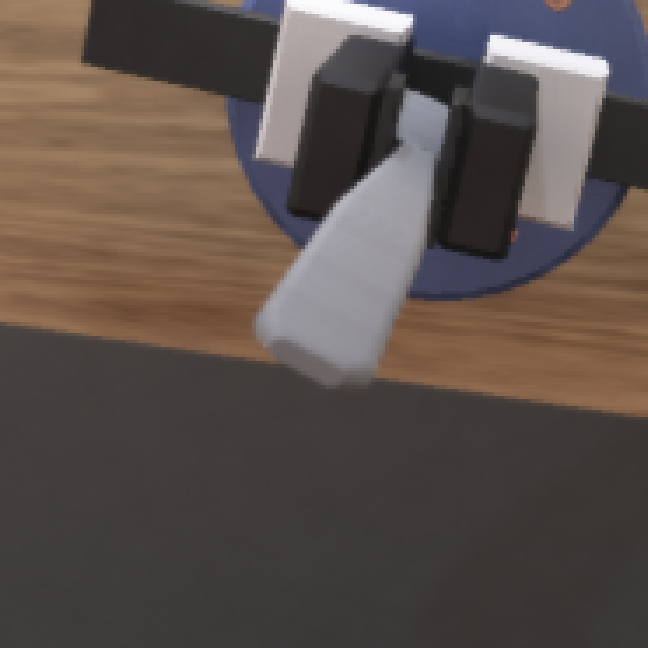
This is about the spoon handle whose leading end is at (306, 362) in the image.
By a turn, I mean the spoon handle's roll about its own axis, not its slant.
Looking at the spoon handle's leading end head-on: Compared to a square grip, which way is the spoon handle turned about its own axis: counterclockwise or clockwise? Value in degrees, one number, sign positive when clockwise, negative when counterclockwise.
16
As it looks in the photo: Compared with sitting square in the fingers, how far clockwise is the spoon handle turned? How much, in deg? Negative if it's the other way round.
16
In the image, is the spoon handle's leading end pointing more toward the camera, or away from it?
Toward
